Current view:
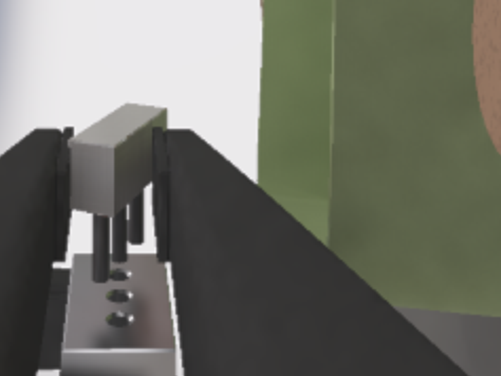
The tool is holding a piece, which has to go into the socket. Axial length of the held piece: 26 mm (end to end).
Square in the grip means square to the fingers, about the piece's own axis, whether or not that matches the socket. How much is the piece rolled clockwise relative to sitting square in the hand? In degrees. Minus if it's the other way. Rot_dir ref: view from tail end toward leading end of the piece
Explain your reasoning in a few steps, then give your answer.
Across its leading end, its midline runs from (112, 257) to (126, 260)
Square in the fingers, that would run from (111, 259) to (127, 259)
So it's rolled about 25° clockwise
Final answer: 25

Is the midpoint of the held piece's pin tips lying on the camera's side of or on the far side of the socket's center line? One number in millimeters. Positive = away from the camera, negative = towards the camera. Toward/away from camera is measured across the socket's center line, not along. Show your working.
Leading end at (119, 259), socket at (119, 295)
Gap along the axis ≈ 5.3 mm
Pushed straight in, it lands at (119, 287)
Its miss has a component of 8.3 px away from the camera
Scale that way ≈ 2.74 px/mm
Offset = 8.3 / 2.74 = 3.0 mm
Final answer: 3.0

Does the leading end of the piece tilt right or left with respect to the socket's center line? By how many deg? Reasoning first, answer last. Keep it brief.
Leading end at (119, 259)
20 mm back along its center line: (120, 152)
If it were straight, that would be at (120, 152)
The difference has a component of 0.2 px left
At about 5.4 px/mm, that's 0.2 / 5.4 = 0.0 mm
Its tail end leans asin(0.0 / 20) = 0° that way
Final answer: 0°

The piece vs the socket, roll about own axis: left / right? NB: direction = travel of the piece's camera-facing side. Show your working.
Across its leading end, its midline runs from (112, 257) to (126, 260)
Matched to the socket, that would run from (111, 259) to (127, 259)
So it's rolled about 25° left
Final answer: Left

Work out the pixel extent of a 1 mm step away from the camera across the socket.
2.8
